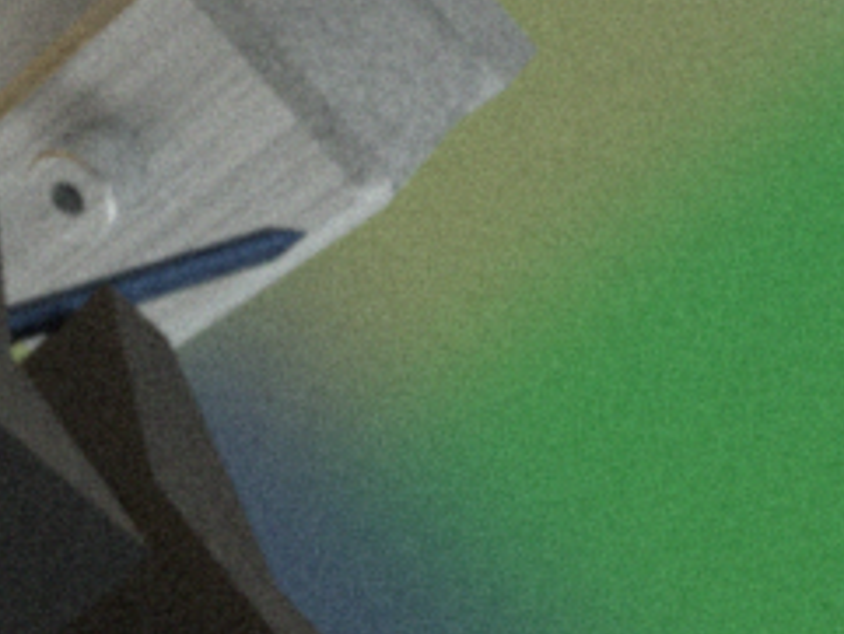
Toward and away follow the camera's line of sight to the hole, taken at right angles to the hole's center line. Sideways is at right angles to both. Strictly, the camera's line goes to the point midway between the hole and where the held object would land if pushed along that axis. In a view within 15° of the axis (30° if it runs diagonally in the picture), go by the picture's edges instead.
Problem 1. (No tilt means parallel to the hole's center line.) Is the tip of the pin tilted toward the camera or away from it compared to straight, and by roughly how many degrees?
Away from the camera, 1.9°
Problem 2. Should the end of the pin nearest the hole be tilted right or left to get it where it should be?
left
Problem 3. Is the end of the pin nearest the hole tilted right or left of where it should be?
right
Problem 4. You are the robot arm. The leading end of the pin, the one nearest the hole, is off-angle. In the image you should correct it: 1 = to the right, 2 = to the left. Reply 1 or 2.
2
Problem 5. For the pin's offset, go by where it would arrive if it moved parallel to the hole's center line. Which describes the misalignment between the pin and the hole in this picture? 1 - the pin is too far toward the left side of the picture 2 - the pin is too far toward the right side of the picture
2
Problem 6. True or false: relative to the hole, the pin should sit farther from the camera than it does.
True
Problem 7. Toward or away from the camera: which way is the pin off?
Toward the camera
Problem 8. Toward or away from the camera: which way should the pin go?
Away from the camera
